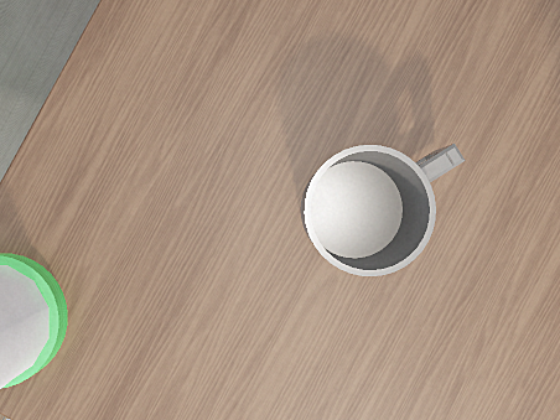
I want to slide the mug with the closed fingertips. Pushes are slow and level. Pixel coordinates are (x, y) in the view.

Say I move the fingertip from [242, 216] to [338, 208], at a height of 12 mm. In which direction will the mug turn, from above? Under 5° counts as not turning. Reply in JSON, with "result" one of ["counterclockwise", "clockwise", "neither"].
{"result": "neither"}
